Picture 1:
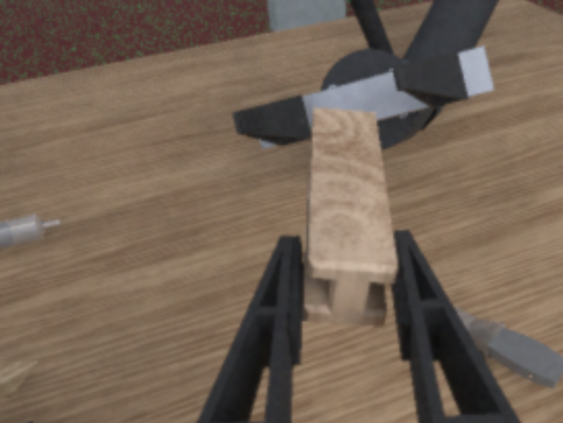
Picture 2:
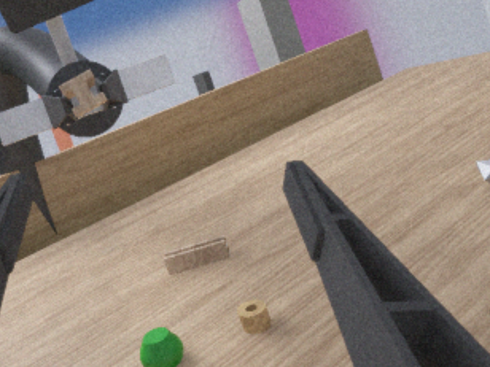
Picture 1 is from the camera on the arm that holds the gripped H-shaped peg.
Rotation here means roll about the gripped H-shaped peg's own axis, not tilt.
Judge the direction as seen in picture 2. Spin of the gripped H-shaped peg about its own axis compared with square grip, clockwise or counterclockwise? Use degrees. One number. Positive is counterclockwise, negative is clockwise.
9.0
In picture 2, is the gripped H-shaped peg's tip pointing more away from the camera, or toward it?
Toward
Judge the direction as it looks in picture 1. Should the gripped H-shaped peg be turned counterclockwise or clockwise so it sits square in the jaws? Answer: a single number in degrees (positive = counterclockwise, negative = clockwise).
9.0
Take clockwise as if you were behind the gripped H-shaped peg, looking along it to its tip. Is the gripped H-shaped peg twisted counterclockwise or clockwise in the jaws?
Clockwise
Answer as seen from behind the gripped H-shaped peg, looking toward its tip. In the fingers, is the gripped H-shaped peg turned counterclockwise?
No
